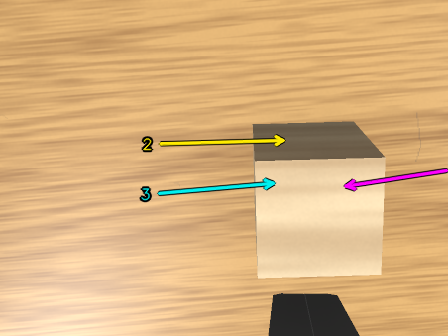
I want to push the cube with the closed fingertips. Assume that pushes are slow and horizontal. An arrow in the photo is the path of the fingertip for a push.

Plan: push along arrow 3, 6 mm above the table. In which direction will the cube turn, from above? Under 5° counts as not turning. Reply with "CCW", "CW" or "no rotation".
no rotation
